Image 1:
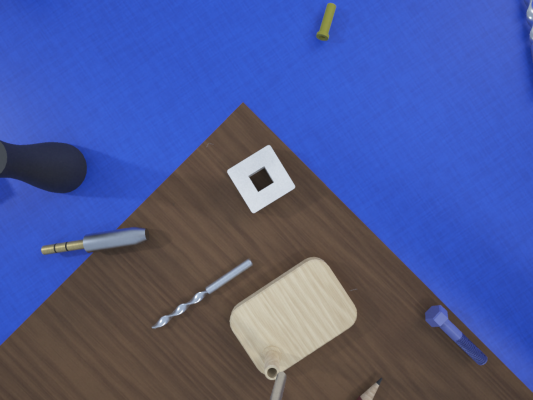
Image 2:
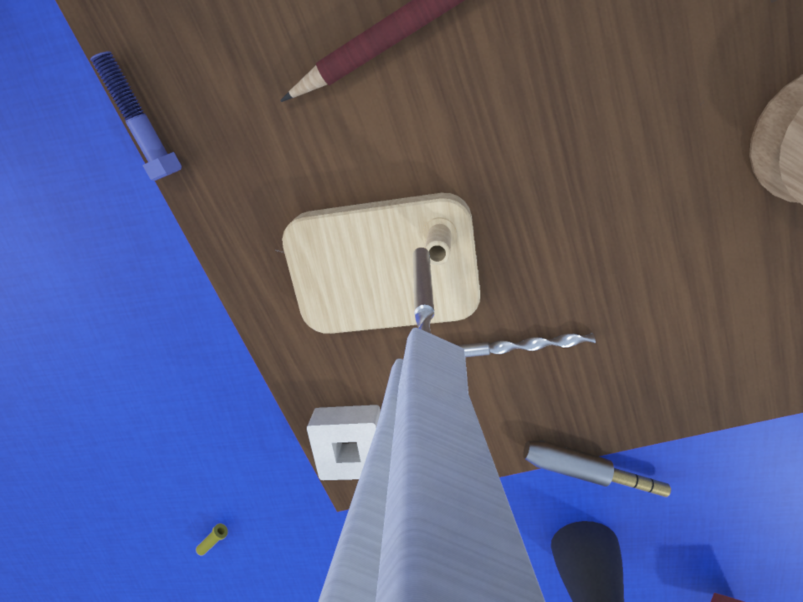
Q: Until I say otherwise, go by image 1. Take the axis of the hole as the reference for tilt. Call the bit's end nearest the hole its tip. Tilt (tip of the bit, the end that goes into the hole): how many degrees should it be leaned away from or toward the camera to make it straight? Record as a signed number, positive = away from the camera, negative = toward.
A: -6°

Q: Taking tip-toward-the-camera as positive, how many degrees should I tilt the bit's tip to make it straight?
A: 6 degrees

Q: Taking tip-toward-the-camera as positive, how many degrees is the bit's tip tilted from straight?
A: -6 degrees

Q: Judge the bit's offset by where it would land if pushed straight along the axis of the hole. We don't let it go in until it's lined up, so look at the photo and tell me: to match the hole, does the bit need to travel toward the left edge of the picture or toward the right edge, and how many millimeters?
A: Toward the left edge, 5 mm

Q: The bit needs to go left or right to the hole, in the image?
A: Left

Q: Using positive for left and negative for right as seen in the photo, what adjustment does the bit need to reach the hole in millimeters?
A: +5 mm

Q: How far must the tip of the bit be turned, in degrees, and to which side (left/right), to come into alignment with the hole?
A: 8 degrees, left
